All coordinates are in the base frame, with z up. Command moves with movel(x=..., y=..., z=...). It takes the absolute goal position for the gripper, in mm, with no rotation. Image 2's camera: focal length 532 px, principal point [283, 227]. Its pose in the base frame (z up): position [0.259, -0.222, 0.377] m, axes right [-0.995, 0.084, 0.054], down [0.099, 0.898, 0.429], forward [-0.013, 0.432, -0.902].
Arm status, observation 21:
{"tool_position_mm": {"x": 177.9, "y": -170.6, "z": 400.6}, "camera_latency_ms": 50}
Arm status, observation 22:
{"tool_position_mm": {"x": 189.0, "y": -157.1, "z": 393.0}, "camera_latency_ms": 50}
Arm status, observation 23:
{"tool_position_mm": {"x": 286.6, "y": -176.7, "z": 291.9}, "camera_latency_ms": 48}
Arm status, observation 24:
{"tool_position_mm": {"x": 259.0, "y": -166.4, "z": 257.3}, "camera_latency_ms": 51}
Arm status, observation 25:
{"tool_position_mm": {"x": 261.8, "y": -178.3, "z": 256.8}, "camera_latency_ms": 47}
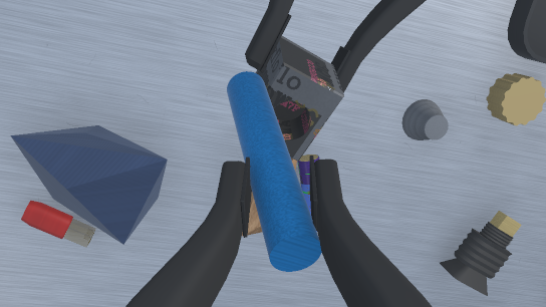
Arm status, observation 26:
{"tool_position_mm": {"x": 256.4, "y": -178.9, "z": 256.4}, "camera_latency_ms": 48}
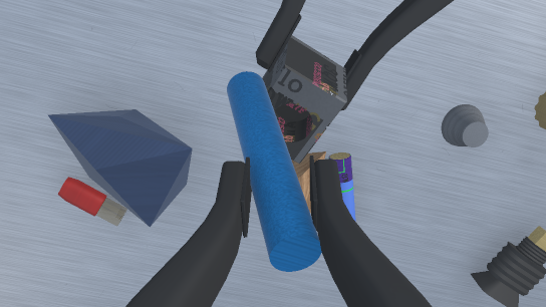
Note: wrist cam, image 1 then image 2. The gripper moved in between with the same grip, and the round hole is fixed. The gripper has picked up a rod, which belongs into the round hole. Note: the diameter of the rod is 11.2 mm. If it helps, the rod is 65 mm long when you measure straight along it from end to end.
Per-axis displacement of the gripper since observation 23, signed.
{"x": -30.2, "y": -2.2, "z": -35.5}
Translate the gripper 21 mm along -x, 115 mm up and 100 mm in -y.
movel(x=235.4, y=-278.9, z=371.4)
